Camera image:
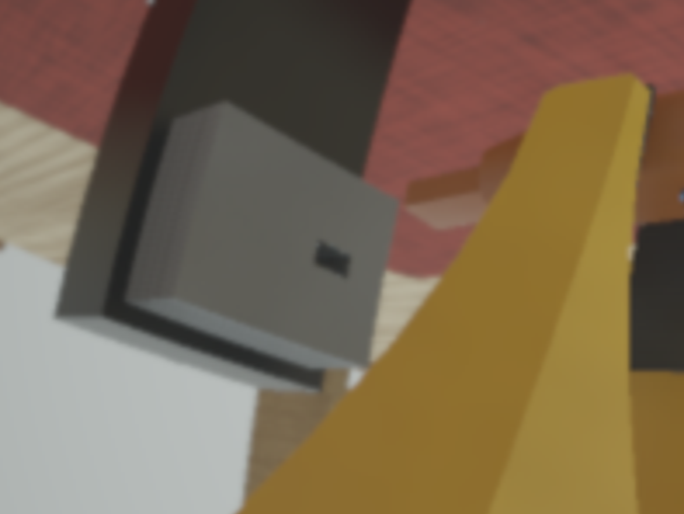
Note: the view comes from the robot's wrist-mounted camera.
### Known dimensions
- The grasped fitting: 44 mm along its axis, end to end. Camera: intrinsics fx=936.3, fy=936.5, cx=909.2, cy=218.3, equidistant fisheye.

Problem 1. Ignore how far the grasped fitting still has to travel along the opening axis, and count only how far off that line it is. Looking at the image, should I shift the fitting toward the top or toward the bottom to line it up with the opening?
Shift it toward the bottom of the image.
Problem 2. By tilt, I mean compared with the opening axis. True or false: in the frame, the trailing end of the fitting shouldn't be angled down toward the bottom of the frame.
False
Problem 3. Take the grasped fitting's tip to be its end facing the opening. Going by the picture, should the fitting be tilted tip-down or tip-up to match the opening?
tip-up
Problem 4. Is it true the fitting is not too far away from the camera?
Yes
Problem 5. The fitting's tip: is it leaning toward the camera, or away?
toward
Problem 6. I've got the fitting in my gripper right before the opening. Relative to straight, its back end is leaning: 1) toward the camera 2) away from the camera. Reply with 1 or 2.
2
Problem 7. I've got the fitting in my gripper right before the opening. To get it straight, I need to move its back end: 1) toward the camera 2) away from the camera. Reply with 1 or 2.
1
